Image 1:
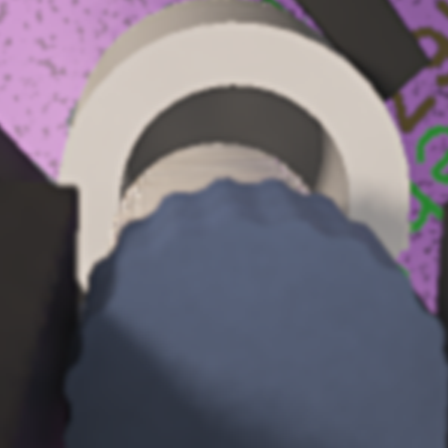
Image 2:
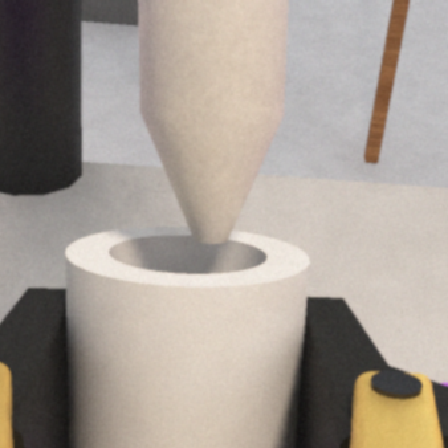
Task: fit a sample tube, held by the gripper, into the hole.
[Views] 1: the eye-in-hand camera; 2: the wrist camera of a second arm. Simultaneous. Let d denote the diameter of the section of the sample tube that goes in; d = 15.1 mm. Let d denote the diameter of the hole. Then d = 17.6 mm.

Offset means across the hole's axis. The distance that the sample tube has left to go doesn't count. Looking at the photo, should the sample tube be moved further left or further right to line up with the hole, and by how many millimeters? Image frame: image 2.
Further left, 2.4 mm
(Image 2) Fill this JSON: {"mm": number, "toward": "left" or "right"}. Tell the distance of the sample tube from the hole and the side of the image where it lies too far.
{"mm": 2.4, "toward": "right"}
